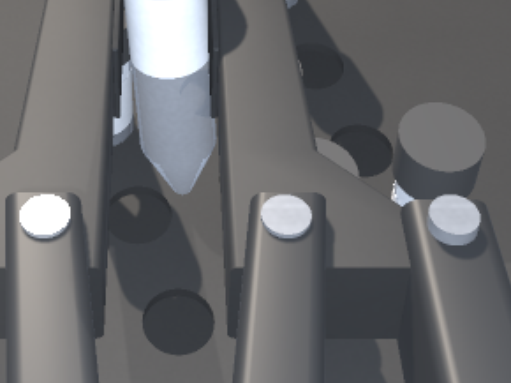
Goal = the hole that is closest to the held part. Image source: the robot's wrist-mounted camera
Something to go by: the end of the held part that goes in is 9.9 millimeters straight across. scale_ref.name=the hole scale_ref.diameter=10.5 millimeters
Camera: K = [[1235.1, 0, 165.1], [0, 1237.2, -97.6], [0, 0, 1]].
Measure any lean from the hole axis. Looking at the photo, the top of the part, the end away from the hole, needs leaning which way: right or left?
right
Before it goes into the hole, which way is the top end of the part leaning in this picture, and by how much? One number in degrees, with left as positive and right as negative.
4°
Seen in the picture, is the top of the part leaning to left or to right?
left
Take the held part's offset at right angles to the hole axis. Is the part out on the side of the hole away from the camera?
Yes
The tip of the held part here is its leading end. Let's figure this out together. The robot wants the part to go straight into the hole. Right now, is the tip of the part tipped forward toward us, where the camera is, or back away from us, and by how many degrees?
Forward toward us, 8 degrees.
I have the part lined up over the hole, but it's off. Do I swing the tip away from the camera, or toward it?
Away from the camera.
